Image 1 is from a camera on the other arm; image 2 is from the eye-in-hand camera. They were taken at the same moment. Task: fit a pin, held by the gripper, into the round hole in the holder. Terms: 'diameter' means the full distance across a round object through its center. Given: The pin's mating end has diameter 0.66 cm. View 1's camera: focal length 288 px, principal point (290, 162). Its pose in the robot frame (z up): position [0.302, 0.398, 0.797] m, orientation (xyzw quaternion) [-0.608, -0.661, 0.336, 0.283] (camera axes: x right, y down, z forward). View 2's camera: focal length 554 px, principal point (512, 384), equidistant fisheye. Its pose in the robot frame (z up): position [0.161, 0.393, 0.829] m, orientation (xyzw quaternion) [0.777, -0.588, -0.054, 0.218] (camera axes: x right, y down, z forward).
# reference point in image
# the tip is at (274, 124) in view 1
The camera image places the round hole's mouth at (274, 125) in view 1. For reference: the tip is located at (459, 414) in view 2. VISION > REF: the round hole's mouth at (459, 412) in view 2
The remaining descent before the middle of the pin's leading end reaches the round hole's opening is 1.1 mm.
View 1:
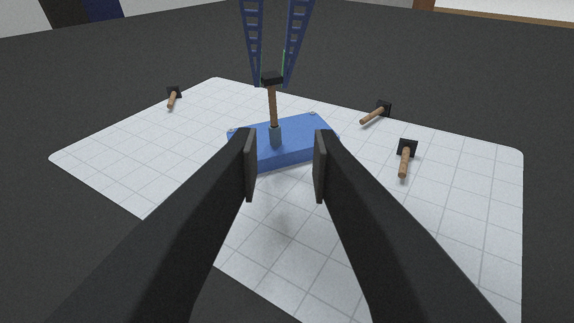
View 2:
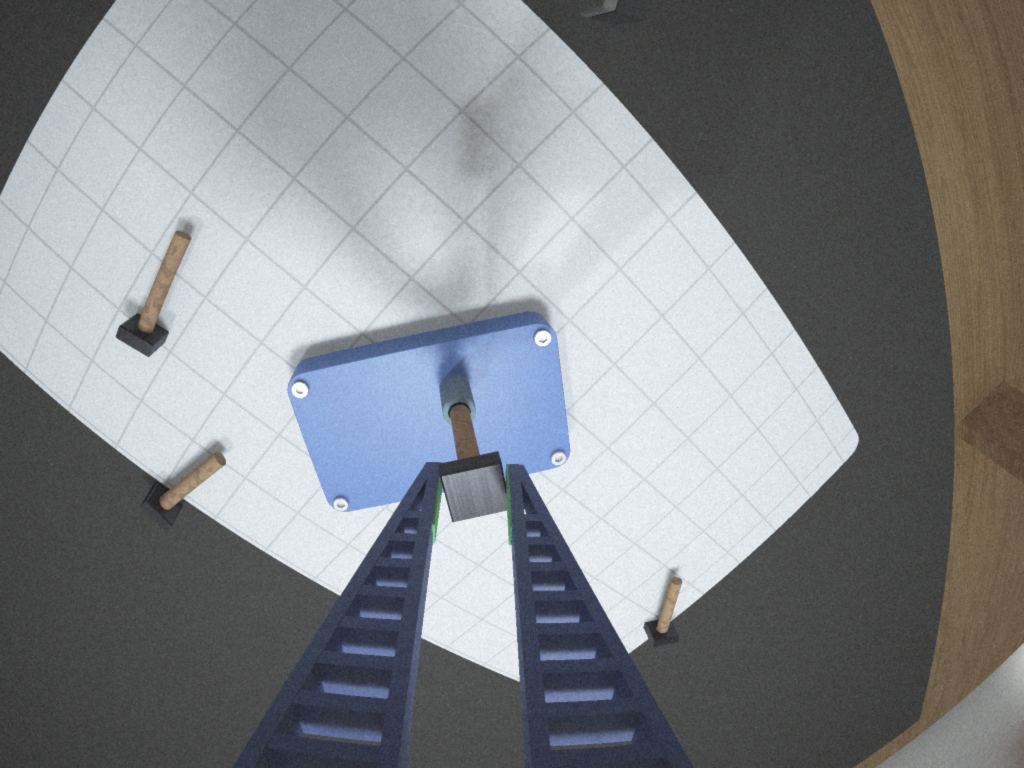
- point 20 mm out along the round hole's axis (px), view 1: (272, 104)
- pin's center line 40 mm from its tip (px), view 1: (270, 80)
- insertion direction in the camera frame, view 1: [0.04, 0.79, 0.61]
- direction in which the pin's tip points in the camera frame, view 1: [0.04, 0.79, 0.61]
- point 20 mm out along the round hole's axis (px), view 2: (465, 443)
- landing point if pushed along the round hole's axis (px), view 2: (459, 412)
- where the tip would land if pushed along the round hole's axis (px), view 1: (274, 125)
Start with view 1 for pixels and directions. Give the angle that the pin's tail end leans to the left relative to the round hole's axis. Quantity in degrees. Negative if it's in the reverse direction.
0
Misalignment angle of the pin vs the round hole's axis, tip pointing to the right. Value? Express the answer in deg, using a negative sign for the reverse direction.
0
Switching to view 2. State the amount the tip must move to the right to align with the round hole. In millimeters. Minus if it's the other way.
0
